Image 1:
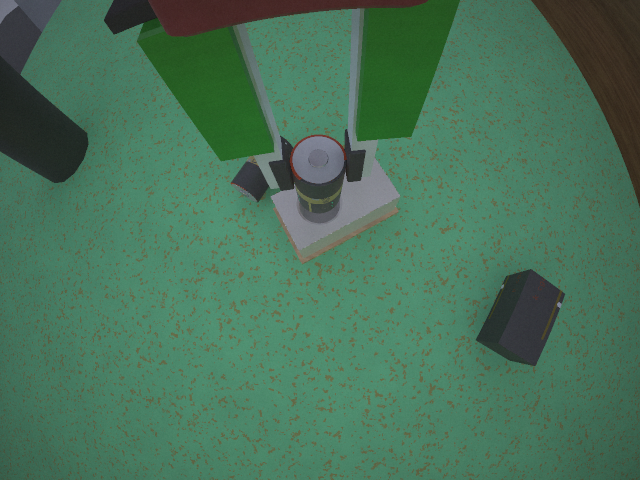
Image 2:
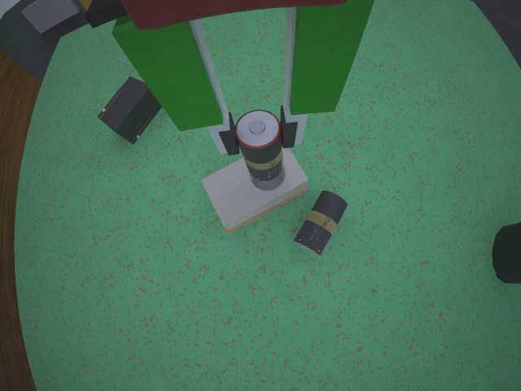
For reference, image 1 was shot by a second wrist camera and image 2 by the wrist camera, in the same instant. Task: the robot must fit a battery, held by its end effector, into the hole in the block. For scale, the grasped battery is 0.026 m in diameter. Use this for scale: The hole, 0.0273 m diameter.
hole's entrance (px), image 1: x=319, y=202
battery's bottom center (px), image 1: x=318, y=192
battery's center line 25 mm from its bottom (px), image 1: x=318, y=178
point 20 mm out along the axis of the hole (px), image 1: x=317, y=191
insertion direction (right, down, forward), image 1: [0.05, 0.23, 0.97]
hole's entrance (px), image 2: x=267, y=173
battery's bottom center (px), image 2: x=265, y=164
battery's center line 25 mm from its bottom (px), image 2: x=261, y=148
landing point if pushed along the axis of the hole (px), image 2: x=266, y=172
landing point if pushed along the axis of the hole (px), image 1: x=320, y=203
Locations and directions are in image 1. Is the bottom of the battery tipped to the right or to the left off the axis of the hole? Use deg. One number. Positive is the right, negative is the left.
-2
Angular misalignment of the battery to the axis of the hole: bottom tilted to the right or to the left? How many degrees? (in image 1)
2° left
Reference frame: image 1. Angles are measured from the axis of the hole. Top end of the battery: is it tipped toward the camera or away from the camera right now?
toward
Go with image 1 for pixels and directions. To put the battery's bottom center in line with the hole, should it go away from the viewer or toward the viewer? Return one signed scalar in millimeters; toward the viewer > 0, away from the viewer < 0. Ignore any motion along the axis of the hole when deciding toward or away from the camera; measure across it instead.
-0.7
